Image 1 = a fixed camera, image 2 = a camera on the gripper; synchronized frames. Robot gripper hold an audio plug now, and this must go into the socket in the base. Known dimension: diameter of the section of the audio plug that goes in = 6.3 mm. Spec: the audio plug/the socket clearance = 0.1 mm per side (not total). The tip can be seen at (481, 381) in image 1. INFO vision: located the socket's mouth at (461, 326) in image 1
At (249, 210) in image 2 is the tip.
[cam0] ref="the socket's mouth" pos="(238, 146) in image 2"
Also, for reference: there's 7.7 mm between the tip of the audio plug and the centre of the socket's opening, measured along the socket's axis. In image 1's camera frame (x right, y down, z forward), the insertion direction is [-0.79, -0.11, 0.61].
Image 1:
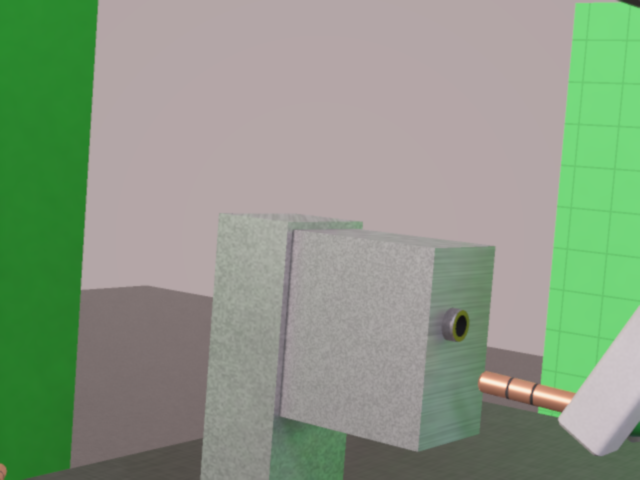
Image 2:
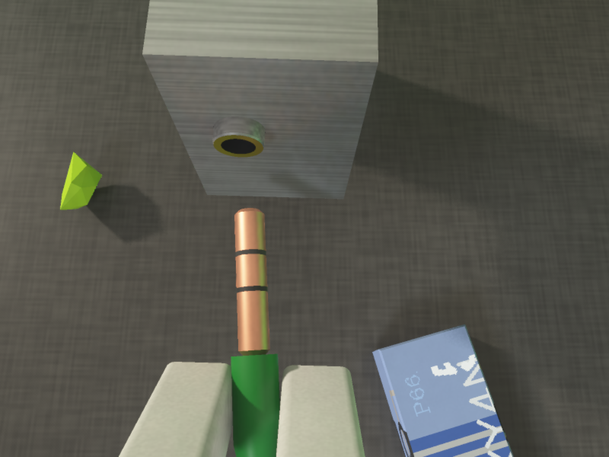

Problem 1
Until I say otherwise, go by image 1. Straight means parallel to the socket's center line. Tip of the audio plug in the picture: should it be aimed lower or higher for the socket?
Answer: lower
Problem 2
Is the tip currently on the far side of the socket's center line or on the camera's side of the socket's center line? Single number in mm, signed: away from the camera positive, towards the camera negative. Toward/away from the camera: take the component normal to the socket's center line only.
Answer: 4.0
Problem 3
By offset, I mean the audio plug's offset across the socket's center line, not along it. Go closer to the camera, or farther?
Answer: Closer.
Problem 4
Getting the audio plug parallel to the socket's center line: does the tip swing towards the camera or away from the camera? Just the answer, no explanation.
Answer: away
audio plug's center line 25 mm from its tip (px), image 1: (562, 401)
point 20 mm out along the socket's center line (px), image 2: (231, 248)
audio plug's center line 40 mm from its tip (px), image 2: (256, 407)
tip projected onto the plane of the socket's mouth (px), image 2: (251, 177)
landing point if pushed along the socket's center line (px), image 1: (458, 376)
